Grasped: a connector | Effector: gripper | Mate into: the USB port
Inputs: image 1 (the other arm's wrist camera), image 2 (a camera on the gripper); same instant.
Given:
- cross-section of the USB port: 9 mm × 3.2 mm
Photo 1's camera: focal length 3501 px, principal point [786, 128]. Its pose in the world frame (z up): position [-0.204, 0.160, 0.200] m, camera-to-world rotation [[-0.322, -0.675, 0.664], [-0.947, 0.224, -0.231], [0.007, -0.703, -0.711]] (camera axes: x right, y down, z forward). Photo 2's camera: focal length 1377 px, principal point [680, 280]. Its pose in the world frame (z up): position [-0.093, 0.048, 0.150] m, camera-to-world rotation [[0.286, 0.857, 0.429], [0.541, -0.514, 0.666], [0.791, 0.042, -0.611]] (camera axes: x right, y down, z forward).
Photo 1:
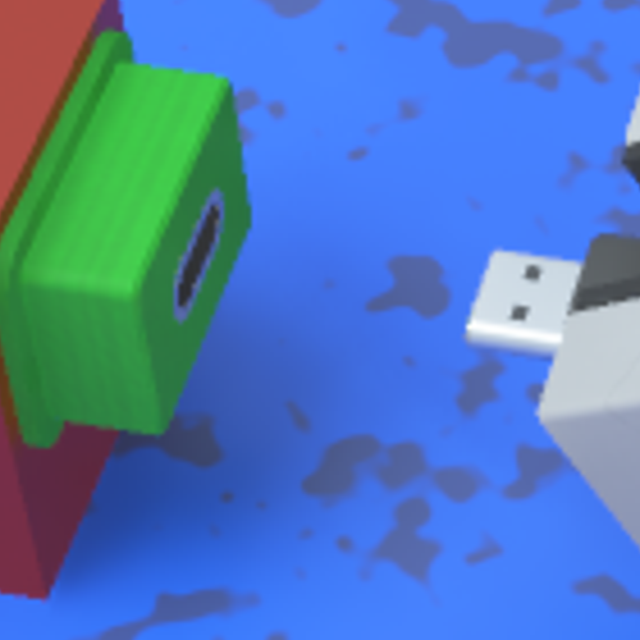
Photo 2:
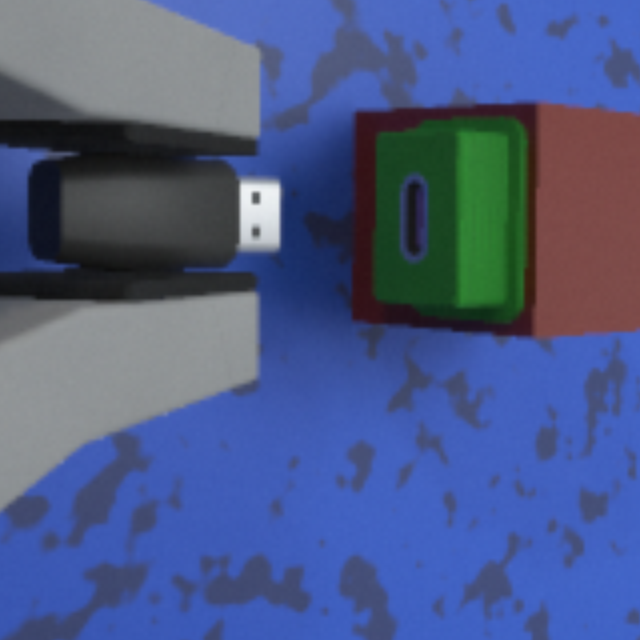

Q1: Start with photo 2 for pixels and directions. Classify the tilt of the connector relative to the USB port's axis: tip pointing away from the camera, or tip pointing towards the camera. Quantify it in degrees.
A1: 0 degrees
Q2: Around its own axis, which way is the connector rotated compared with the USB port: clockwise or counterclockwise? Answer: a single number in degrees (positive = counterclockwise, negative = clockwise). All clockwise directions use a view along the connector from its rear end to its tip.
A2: 0
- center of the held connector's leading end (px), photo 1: [479, 298]
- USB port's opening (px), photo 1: [198, 255]
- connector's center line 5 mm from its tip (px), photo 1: [551, 309]
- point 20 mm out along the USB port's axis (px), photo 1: [481, 298]
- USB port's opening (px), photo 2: [414, 218]
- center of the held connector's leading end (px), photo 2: [275, 215]
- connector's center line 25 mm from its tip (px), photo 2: [52, 210]
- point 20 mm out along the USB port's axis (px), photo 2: [274, 215]
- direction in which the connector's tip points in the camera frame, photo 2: [0.61, -0.02, 0.79]
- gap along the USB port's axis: 19.9 mm
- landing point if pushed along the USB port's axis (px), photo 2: [414, 218]
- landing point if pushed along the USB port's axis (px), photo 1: [198, 255]
